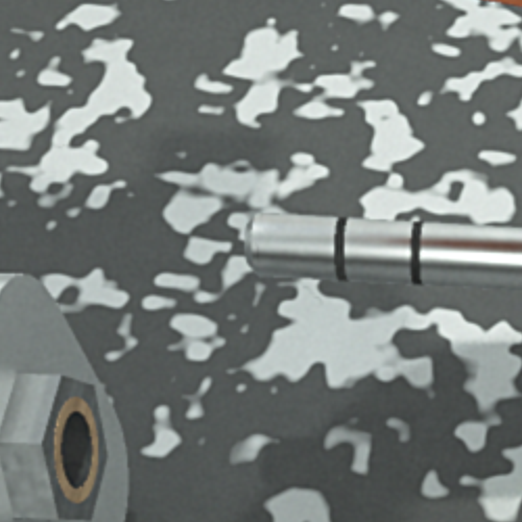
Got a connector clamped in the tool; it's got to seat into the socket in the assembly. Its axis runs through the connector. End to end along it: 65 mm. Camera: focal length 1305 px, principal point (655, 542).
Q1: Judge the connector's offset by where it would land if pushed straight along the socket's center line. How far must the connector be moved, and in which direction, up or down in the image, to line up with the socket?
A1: 19.9 mm down
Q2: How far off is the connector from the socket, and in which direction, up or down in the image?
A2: 19.9 mm up
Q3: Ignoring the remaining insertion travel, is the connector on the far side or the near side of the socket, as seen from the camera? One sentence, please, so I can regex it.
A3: It is on the far side.
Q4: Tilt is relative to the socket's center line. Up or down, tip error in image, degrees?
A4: Up 2°
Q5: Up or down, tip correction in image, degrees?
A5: Down 2°
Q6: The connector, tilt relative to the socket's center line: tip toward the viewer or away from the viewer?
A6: toward
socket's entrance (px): (76, 450)
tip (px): (249, 243)
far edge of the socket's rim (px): (92, 447)
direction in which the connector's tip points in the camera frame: [-1.00, -0.04, -0.07]
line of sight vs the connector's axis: 77 deg
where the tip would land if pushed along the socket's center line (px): (133, 240)
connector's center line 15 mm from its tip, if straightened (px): (398, 247)
